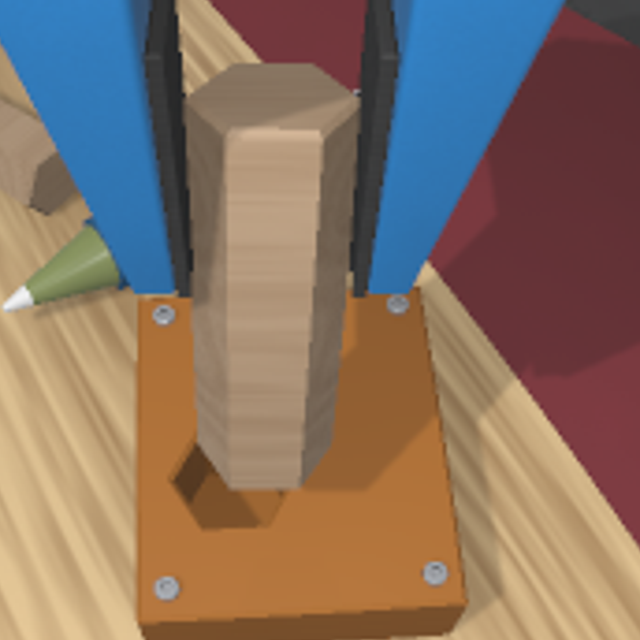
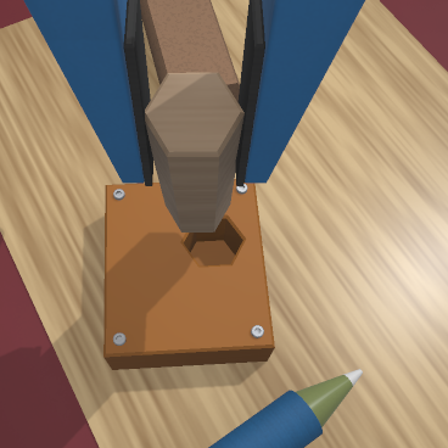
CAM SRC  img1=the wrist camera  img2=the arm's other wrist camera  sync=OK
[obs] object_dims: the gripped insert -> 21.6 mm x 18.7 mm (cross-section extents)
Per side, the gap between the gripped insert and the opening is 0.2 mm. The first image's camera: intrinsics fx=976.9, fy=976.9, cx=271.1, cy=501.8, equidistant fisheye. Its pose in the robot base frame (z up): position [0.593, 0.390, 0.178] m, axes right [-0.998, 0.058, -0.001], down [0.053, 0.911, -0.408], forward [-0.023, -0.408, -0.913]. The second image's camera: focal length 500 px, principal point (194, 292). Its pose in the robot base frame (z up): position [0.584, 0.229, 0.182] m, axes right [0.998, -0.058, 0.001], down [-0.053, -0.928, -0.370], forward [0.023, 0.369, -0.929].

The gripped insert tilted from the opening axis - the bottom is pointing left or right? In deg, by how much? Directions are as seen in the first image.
left, 2°
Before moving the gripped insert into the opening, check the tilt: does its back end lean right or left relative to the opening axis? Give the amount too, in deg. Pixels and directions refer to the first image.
right, 2°
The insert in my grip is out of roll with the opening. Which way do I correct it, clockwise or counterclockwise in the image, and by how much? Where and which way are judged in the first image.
Counterclockwise, by 3°.
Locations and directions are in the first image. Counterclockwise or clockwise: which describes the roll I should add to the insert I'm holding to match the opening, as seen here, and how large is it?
Counterclockwise, 3°.
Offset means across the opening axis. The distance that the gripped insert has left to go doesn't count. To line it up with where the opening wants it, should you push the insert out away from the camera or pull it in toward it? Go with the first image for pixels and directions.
Push out
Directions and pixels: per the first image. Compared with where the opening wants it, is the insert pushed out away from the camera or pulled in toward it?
Pulled in
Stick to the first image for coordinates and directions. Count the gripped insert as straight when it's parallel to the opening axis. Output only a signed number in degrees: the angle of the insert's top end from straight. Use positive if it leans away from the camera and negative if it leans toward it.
14
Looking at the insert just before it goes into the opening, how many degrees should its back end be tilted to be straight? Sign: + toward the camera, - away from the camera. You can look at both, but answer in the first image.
+14°
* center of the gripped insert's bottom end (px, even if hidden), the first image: (264, 447)
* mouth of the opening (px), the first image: (233, 475)
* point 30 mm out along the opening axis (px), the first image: (226, 390)
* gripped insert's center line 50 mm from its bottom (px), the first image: (271, 186)
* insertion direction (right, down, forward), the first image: [0.00, 0.41, 0.91]
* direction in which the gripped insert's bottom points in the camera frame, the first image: [-0.02, 0.62, 0.79]
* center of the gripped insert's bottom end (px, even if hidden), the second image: (197, 205)
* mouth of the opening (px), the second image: (213, 240)
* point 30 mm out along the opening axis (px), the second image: (216, 195)
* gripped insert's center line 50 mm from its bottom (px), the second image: (194, 140)
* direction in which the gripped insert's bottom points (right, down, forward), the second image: [0.02, 0.13, 0.99]
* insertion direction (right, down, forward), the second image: [0.00, 0.37, 0.93]
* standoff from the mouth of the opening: 17.9 mm
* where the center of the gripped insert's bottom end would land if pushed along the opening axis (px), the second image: (197, 231)
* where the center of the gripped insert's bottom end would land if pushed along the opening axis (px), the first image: (265, 493)
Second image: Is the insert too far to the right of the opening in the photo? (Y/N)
N
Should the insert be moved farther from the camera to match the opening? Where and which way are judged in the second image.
No
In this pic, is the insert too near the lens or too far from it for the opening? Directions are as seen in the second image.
Too far
